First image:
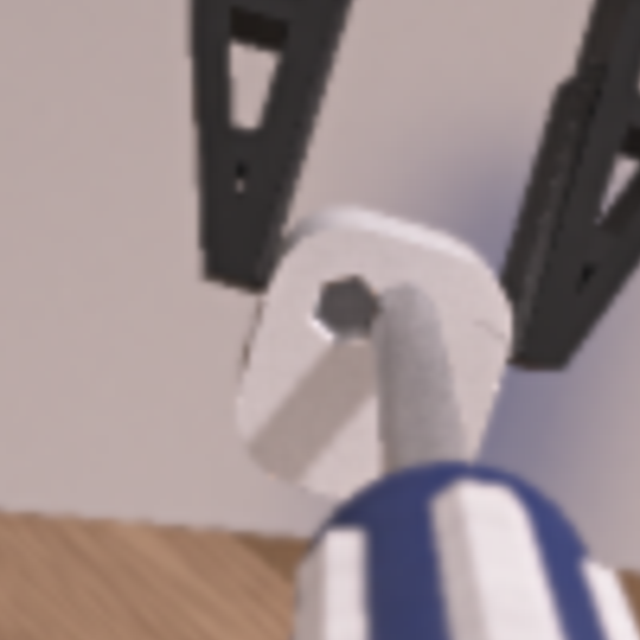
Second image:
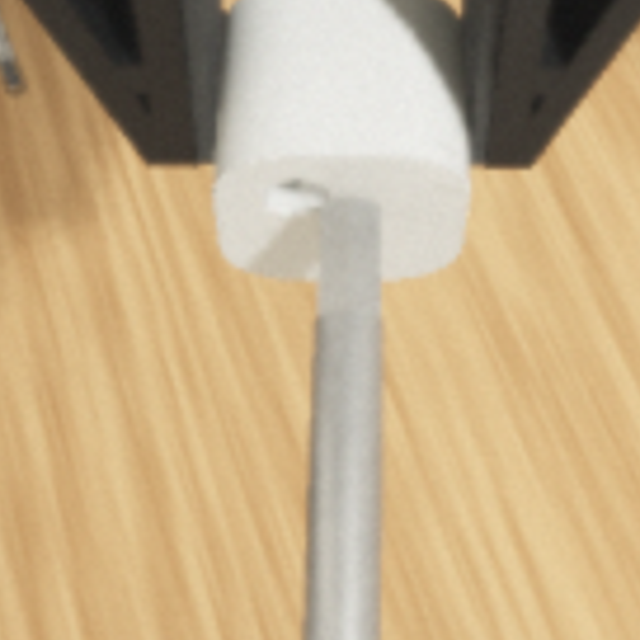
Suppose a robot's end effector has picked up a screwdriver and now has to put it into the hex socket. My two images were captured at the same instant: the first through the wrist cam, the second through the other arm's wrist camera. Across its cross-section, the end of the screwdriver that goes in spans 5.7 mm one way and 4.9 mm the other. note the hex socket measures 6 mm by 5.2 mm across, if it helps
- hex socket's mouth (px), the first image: [347, 310]
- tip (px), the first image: [403, 312]
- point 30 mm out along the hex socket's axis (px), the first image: [361, 372]
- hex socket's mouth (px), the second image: [297, 198]
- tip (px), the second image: [351, 208]
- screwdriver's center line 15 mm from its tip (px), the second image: [347, 384]
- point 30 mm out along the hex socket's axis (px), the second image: [288, 563]
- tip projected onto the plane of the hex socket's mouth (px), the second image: [351, 190]
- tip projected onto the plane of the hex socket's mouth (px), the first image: [402, 309]
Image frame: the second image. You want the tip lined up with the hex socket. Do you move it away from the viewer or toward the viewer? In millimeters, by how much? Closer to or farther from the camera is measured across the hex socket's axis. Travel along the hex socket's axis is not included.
away, 1.5 mm
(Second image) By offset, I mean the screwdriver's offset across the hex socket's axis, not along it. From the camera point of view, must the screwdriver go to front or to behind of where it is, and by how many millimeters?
To behind, 1.5 mm
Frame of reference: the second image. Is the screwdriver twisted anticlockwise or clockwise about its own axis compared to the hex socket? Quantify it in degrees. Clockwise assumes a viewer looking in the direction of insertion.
0 degrees
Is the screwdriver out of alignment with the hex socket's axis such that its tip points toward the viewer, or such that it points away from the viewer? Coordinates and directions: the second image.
toward
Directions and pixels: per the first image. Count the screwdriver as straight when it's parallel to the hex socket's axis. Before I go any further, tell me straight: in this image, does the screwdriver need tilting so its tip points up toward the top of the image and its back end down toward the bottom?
No
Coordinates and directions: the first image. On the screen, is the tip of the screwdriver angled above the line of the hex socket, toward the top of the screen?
Yes
